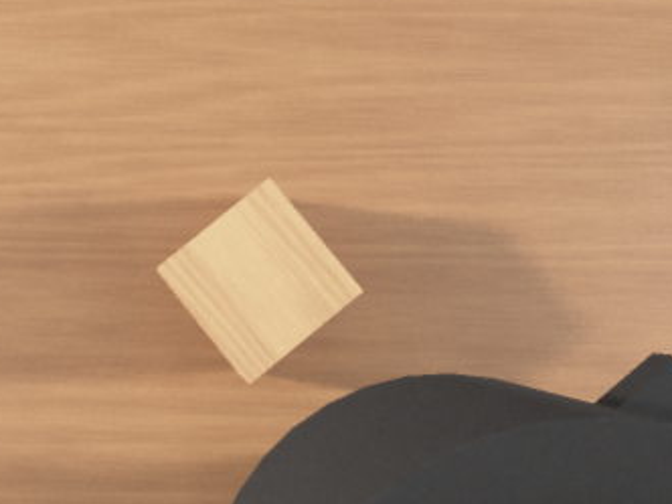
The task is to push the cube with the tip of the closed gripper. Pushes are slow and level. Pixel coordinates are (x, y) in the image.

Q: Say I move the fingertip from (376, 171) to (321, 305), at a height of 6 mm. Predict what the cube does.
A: It slides, and turns clockwise by about 25° (seen from above).
